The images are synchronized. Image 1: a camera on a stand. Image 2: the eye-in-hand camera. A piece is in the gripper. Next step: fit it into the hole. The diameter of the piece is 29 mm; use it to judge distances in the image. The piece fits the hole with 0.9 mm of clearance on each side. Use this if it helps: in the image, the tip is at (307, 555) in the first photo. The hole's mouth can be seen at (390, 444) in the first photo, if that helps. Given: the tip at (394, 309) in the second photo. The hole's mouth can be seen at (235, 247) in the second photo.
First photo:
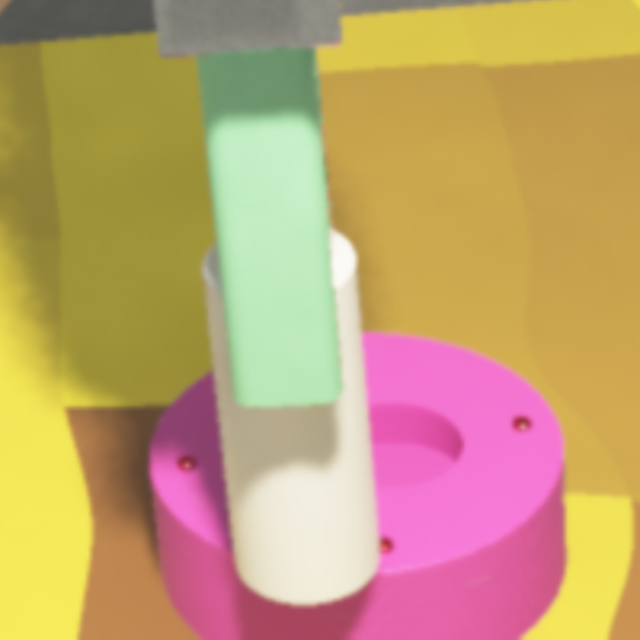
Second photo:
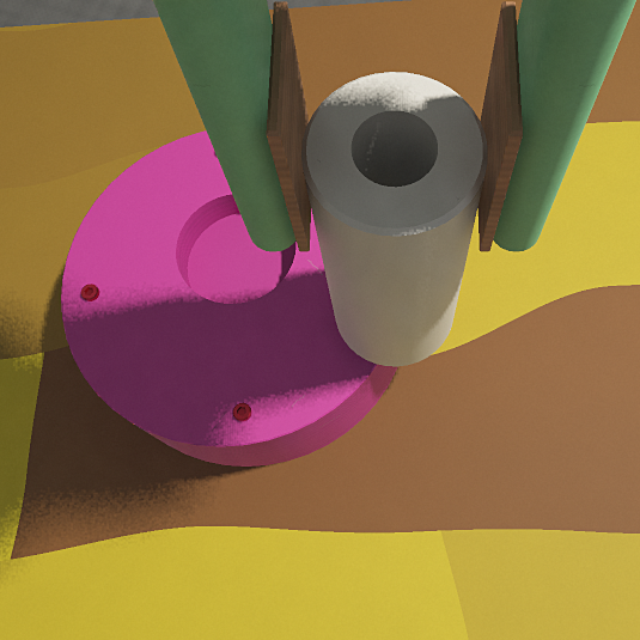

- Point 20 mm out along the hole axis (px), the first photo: (384, 365)
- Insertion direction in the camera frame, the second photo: [0.04, 0.31, 0.95]
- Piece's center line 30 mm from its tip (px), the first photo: (295, 434)
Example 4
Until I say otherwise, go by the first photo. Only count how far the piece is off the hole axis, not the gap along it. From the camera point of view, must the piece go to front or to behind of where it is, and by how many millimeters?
To behind, 40 mm
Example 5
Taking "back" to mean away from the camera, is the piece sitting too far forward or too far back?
too far forward
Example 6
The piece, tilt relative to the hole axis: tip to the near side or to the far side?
Far side
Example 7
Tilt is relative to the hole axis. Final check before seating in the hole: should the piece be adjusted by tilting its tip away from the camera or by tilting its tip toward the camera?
It should be adjusted by tilting its tip 2° toward the camera.
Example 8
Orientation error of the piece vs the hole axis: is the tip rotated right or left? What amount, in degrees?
Right, 1°
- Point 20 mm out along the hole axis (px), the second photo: (215, 209)
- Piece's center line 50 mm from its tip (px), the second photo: (394, 213)
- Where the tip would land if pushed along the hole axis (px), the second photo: (394, 312)
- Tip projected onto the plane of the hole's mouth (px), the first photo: (308, 566)
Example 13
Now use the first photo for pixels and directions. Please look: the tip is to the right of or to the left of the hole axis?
Left
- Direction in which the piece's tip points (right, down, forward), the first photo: [0.14, 0.89, 0.43]
